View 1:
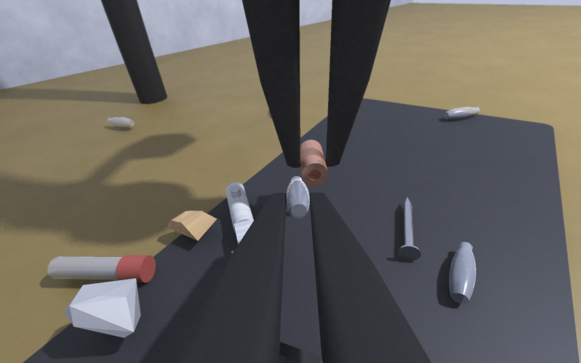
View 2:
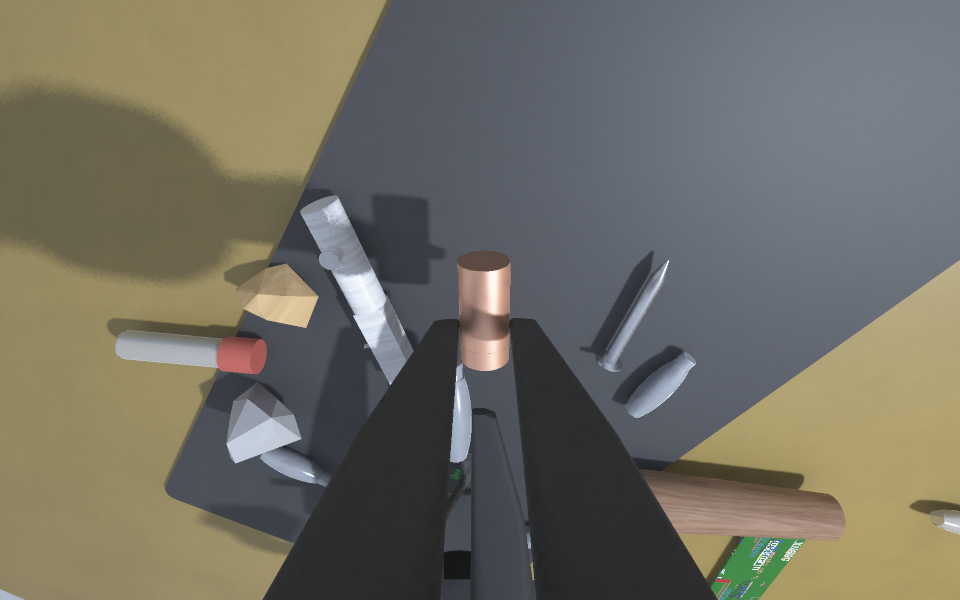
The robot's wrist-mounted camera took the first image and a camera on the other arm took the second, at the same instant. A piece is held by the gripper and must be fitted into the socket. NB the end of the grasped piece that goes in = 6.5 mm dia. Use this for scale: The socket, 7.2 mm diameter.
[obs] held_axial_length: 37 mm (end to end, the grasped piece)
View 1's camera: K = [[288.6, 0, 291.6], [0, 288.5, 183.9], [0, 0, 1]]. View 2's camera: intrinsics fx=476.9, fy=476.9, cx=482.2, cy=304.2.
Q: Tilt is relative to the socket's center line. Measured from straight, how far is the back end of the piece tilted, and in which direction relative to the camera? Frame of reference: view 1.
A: 9°, toward the camera

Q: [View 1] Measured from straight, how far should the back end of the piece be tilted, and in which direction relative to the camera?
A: 9°, away from the camera

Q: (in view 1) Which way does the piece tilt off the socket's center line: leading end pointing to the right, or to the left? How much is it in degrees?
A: left, 1°

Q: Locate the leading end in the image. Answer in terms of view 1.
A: (296, 181)

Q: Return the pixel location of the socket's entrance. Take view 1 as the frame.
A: (314, 175)

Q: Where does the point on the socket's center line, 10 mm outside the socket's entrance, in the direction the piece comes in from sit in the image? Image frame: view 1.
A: (316, 184)

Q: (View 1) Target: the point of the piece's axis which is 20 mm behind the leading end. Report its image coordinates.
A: (297, 195)

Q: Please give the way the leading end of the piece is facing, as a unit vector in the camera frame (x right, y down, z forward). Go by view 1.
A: [-0.02, -0.39, 0.92]

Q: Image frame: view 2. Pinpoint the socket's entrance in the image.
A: (485, 356)

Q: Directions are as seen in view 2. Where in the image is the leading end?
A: (452, 363)

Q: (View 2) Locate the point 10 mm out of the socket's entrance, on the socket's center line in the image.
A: (485, 381)

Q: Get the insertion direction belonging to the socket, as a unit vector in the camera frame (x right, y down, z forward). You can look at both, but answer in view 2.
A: [-0.01, -0.88, -0.48]

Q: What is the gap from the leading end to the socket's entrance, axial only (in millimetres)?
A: 3.6 mm

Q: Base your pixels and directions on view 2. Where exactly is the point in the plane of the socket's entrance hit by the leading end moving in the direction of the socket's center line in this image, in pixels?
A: (452, 354)

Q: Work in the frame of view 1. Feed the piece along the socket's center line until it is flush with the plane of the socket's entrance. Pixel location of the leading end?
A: (296, 178)
